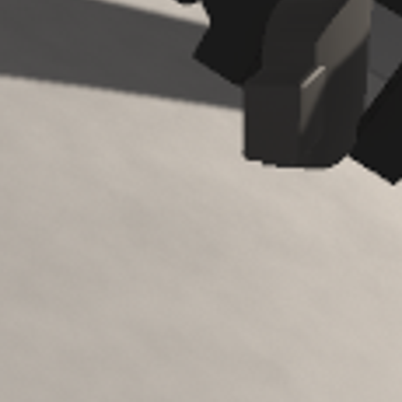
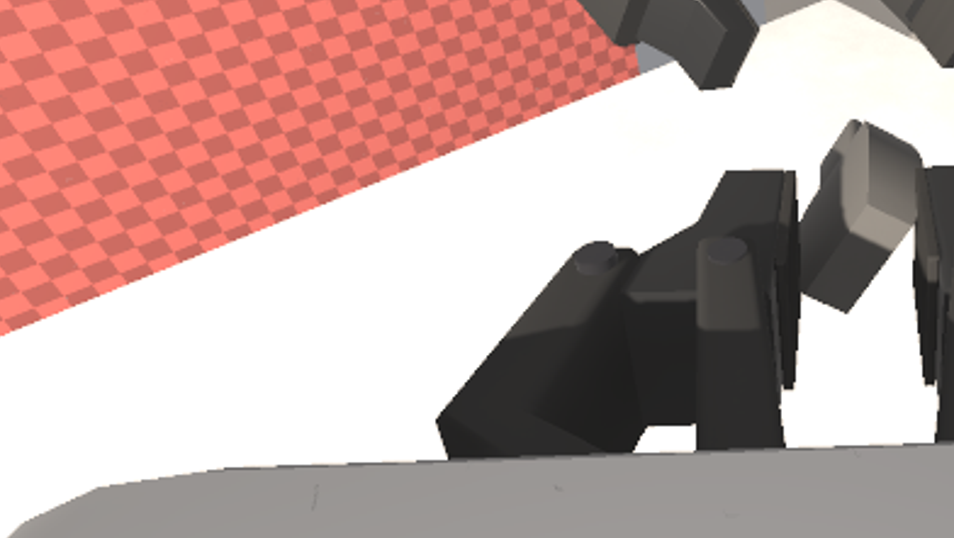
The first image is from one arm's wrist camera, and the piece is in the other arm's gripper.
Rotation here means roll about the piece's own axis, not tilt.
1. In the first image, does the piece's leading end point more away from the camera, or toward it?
Toward

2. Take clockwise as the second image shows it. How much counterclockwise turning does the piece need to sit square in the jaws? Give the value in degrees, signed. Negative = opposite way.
31.4
